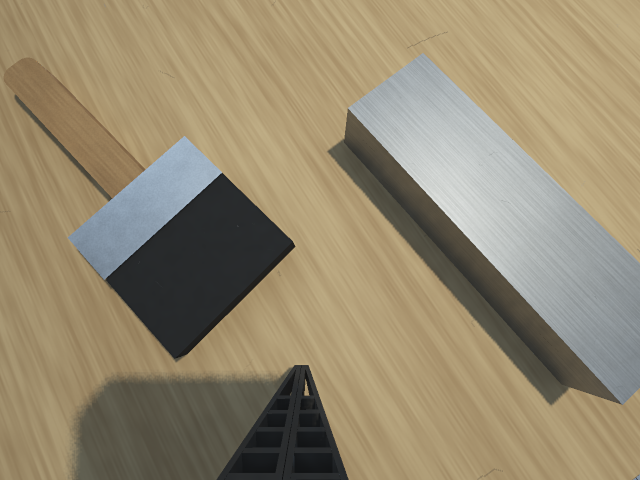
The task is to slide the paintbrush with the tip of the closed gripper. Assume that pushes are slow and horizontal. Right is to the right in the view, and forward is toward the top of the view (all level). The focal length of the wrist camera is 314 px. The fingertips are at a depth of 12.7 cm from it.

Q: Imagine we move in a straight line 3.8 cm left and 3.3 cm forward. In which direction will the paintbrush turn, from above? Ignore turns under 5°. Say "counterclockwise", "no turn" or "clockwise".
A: no turn
